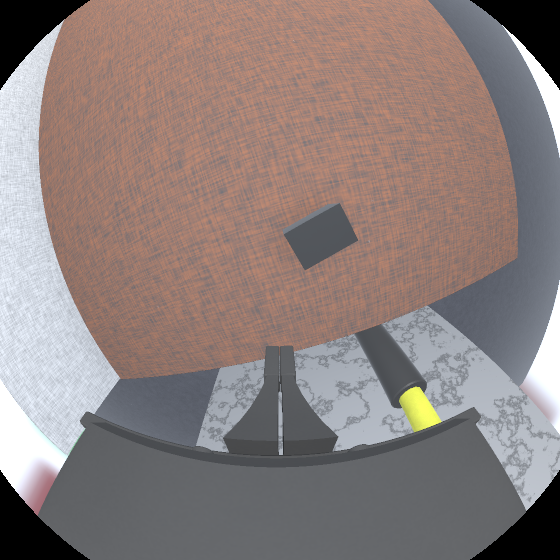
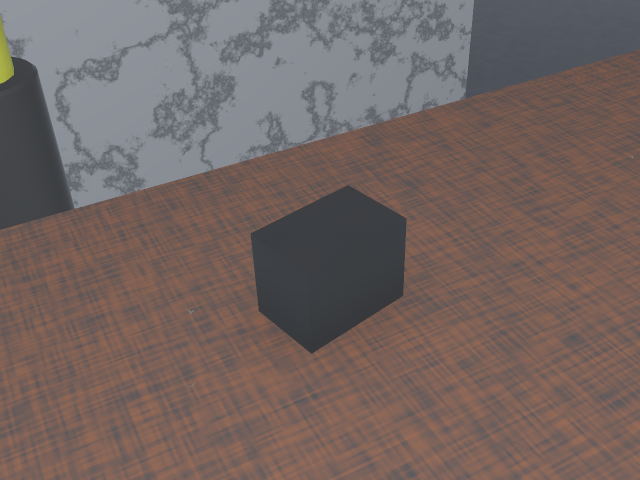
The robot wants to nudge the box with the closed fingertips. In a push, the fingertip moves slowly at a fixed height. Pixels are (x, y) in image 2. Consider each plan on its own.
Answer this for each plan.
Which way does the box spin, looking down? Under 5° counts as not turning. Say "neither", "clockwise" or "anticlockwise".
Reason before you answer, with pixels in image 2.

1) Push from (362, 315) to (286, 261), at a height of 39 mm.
Center of mass: (330, 266)
Looking along the push, its line passes 25 mm left of the center of mass.
Pushing on the left turns it clockwise.
Answer: clockwise

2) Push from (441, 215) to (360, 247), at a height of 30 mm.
Center of mass: (330, 266)
The line of the push goes through the center of mass.
That leaves almost no lever to turn it.
Answer: neither

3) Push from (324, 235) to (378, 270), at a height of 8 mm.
Center of mass: (330, 266)
Looking along the push, its line passes 31 mm left of the center of mass.
Pushing on the left turns it clockwise.
Answer: clockwise
